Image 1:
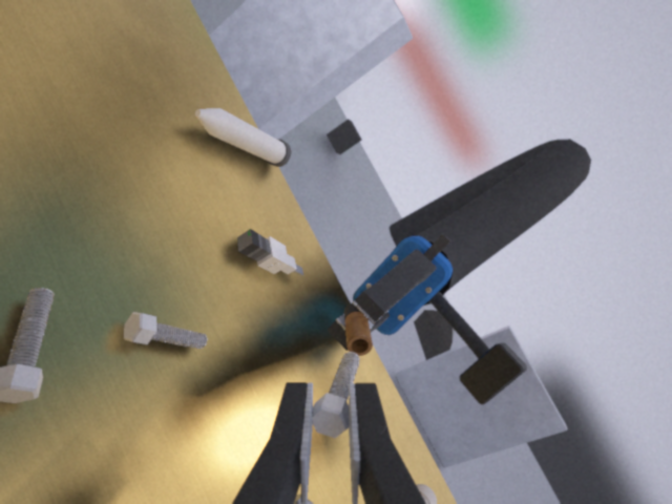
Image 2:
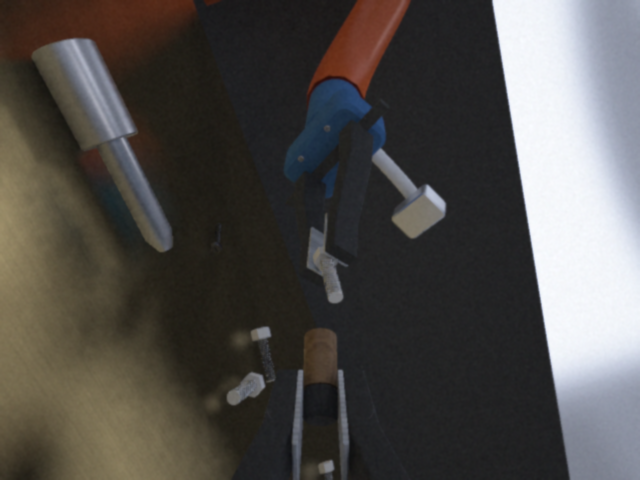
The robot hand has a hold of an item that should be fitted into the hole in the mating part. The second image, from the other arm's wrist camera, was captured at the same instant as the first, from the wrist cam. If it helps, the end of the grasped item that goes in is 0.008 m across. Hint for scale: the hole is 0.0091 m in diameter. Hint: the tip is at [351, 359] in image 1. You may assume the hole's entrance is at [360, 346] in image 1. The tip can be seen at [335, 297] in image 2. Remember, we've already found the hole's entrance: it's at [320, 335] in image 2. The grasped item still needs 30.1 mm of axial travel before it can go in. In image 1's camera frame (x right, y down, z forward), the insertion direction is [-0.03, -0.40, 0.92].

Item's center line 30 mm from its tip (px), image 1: [334, 406]
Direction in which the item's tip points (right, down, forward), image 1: [0.24, -0.35, 0.91]
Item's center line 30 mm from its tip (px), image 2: [326, 263]
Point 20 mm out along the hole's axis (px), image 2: [320, 297]
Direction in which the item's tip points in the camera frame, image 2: [0.13, 0.53, -0.83]
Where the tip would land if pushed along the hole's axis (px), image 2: [337, 352]
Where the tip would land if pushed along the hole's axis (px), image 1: [347, 321]

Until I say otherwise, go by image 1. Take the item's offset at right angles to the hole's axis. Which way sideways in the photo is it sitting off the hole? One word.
left

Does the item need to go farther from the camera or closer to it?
Farther from the camera, by 16.1 mm.

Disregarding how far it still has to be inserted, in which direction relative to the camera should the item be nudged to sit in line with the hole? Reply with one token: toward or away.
away

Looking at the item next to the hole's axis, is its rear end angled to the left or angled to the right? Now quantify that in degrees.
Left, 15 degrees

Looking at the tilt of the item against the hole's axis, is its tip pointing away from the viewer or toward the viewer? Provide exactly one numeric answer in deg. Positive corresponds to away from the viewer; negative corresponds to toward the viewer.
5

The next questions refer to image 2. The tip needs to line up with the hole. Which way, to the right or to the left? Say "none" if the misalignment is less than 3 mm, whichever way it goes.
Left

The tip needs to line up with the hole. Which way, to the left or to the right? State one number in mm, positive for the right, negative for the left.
-7.3
